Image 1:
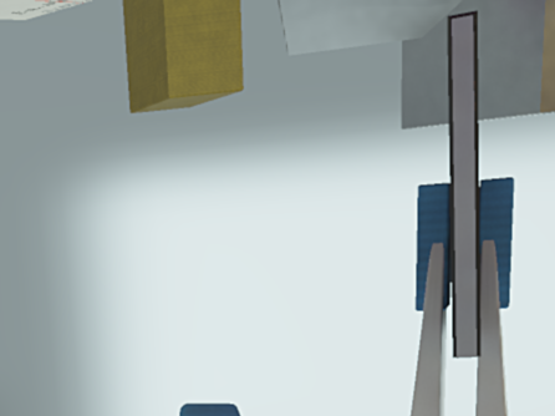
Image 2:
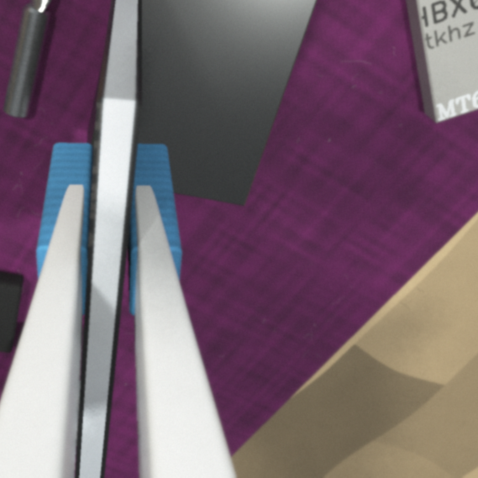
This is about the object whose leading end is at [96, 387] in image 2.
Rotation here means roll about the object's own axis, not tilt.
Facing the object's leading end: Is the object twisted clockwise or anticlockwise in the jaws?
Anticlockwise
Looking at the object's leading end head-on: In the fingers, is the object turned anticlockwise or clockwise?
Anticlockwise
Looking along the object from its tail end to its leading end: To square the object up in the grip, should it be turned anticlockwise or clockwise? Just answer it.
Anticlockwise
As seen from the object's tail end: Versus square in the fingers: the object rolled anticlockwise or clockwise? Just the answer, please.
Clockwise
